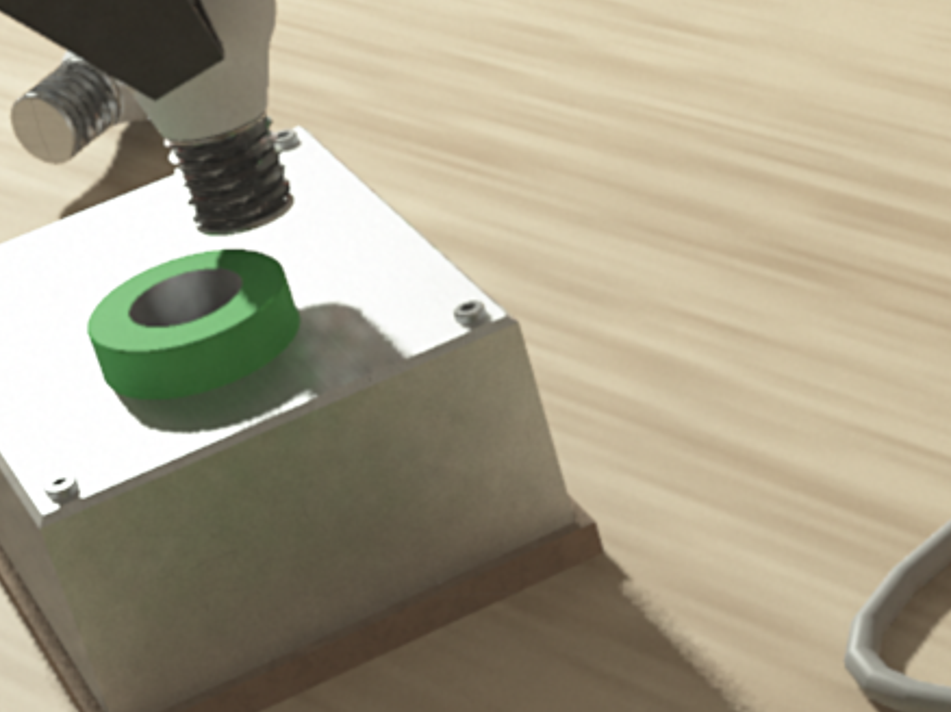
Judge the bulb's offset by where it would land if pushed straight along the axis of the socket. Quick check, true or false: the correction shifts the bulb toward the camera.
True

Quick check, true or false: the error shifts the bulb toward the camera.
False

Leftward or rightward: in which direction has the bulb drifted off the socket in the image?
Rightward

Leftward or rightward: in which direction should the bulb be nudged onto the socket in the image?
Leftward

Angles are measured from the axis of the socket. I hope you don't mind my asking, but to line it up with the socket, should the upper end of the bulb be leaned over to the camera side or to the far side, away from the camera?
Camera side

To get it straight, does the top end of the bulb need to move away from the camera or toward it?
Toward
